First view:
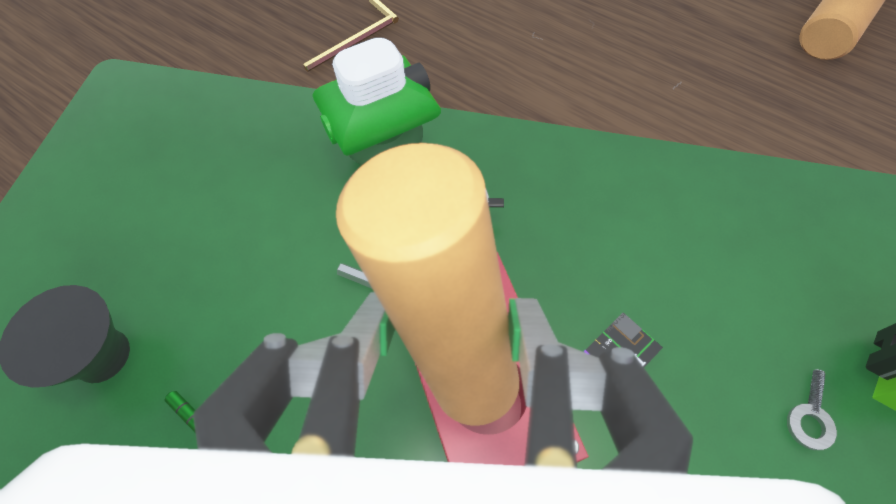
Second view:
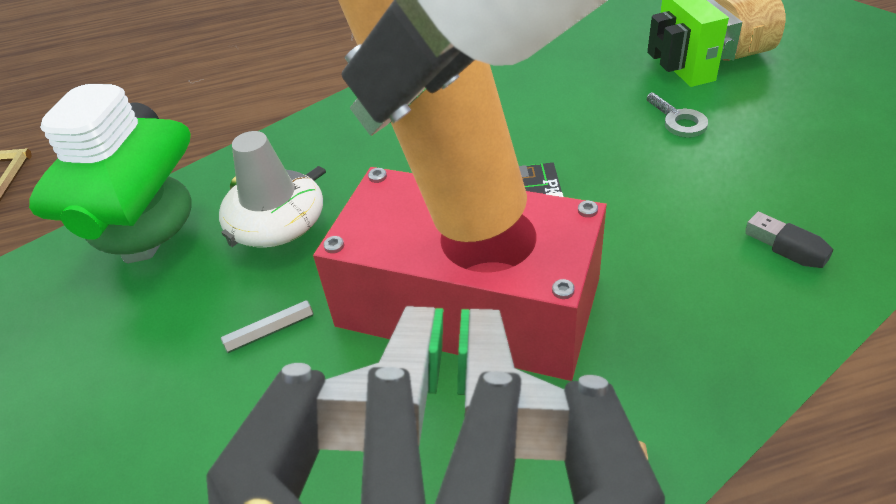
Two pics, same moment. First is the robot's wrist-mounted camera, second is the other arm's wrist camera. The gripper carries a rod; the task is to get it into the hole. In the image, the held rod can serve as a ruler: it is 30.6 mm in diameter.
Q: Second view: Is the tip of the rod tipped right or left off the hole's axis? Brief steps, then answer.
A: Tip at (480, 209)
30 mm back along its center line: (454, 137)
If it were straight, that would be at (475, 132)
The difference has a component of 20.9 px left
At about 3.48 px/mm, that's 20.9 / 3.48 = 6.0 mm
Its rear end leans asin(6.0 / 30) = 12° that way, so its tip points right
=> right

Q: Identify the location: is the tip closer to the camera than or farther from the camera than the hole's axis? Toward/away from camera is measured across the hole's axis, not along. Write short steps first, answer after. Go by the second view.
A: The second view: tip at (480, 209), hole at (488, 237)
The first view: tip at (476, 384), hole at (487, 391)
Let g be the gap along the axis, d the offset away from the second view's camera, and s the offset to the right in the second view
s ≈ -1.9 mm
In the second view it looks 8.9 mm out along the axis: 0.72 g + 0.69 d = 8.9
In the first view it looks -4.0 mm across the axis (right is positive): 0.61 d + 0.79 s = -4.0
Solving: g = 16.3 mm, d = -4.1 mm
=> closer

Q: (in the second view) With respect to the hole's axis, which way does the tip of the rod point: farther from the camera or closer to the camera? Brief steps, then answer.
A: If it were straight, the rod would be seen about 48° from end-on
It's seen about 47° from end-on
Its rear end leans 48 - 47 = 1° closer to the camera, so its tip points farther from the camera
=> farther

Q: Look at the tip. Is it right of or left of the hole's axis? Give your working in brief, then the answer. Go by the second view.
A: Tip at (480, 209), hole at (488, 237)
Gap along the axis ≈ 16.3 mm
Pushed straight in, it lands at (483, 246)
Its miss has a component of 5.7 px left
Scale that way ≈ 2.99 px/mm
Offset = 5.7 / 2.99 = 1.9 mm
=> left
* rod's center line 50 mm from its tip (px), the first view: (454, 321)
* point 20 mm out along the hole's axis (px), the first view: (489, 378)
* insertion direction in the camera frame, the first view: [0.02, 0.45, 0.89]
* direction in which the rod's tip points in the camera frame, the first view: [0.17, 0.56, 0.81]
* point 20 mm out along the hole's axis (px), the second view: (485, 192)
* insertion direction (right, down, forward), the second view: [0.08, 0.71, 0.70]
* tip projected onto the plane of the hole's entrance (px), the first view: (475, 394)

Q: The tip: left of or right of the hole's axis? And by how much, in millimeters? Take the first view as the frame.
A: left, 4.4 mm

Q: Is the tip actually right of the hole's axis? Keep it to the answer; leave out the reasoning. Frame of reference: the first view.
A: no
